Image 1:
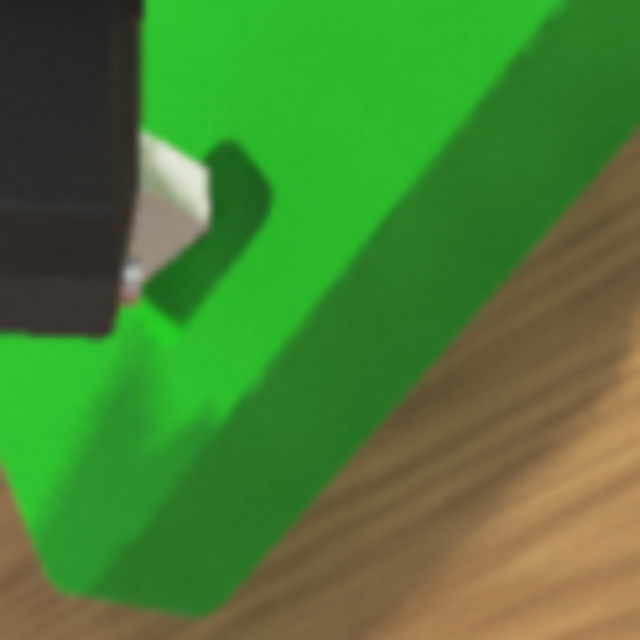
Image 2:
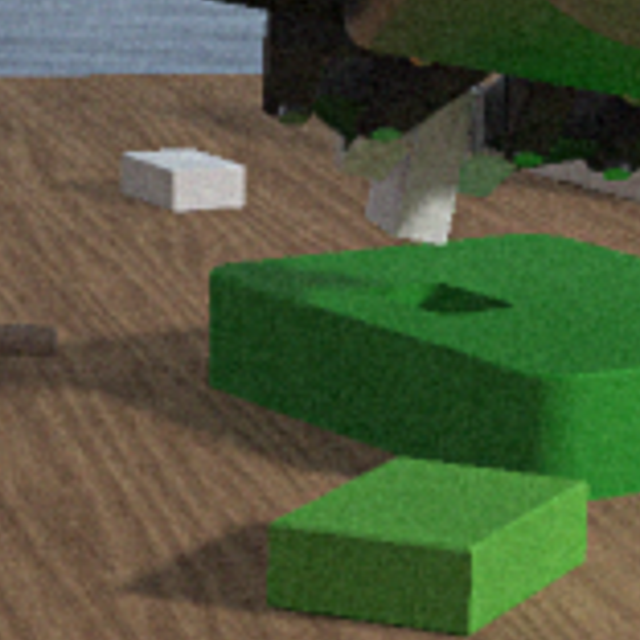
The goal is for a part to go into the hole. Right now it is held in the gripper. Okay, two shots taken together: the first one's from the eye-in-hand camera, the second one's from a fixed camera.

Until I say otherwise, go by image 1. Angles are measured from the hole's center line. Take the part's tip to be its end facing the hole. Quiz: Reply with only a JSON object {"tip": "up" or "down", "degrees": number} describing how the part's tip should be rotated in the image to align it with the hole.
{"tip": "up", "degrees": 8}

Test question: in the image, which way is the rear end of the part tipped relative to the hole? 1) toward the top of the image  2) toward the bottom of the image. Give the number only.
1

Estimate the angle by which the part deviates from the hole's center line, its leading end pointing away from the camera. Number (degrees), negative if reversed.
-7

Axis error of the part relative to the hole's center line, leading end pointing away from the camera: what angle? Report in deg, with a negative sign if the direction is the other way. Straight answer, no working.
-7

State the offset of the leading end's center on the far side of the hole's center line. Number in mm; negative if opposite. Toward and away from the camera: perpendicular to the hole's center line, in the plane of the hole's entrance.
-9

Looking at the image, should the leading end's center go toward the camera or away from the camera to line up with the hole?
away

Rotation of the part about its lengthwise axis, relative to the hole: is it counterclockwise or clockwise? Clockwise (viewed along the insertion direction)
clockwise
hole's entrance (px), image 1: [193, 242]
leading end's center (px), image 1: [153, 242]
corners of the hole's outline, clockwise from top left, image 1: [226, 125], [283, 200], [160, 361], [115, 280]
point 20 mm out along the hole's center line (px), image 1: [56, 189]
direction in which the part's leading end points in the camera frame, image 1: [0.81, 0.42, 0.41]
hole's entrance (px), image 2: [440, 297]
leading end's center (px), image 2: [404, 231]
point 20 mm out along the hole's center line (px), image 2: [443, 175]
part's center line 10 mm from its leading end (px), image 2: [417, 170]
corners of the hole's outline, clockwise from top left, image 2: [358, 289], [436, 280], [522, 306], [443, 315]
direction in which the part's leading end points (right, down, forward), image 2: [-0.21, 0.96, 0.19]
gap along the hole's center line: 12 mm
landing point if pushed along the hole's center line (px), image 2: [402, 305]
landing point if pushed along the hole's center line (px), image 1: [236, 273]
